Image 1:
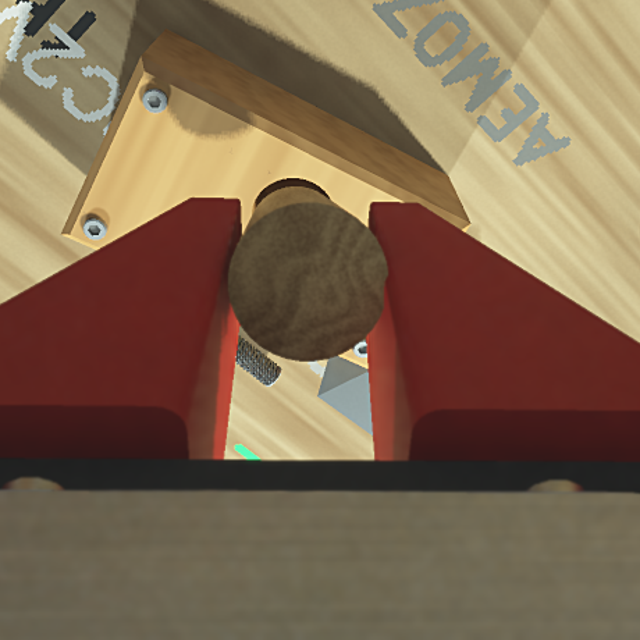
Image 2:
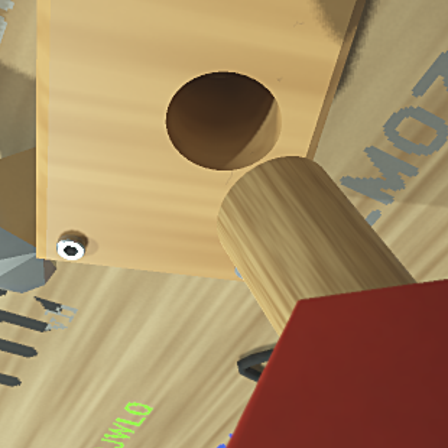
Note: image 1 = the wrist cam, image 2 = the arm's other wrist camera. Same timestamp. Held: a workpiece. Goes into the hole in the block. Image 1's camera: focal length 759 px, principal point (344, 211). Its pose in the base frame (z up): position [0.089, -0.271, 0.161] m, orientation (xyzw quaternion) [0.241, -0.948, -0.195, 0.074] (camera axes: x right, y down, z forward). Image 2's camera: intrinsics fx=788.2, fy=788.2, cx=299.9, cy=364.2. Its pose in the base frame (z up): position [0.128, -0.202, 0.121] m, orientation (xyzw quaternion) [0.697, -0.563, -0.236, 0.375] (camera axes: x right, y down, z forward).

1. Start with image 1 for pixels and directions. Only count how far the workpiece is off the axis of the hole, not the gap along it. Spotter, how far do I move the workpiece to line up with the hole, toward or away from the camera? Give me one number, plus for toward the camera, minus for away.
-6 mm
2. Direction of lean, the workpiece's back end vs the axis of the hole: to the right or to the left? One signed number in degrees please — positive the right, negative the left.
1.4
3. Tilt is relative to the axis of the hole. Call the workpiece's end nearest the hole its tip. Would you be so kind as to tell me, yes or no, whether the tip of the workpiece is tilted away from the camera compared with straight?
Yes
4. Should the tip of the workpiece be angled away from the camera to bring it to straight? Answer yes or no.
no
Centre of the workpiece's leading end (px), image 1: (295, 233)
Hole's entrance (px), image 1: (293, 216)
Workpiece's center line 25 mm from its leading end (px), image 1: (300, 250)
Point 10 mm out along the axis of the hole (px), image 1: (292, 239)
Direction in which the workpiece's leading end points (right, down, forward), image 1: [-0.09, -0.06, 0.99]
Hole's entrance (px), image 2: (224, 124)
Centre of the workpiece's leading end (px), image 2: (275, 211)
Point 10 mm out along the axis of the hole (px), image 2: (227, 170)
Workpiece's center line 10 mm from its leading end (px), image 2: (311, 261)
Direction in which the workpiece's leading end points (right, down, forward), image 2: [-0.43, -0.69, 0.58]
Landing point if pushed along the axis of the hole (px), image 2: (265, 118)
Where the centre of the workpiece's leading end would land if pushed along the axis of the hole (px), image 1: (297, 189)
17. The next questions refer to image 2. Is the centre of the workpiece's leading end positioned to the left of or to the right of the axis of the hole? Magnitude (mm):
Right, 6 mm
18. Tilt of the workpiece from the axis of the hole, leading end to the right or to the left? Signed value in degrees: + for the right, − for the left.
-20.2
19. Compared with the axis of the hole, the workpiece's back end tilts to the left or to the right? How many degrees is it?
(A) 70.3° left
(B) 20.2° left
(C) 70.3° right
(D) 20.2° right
D
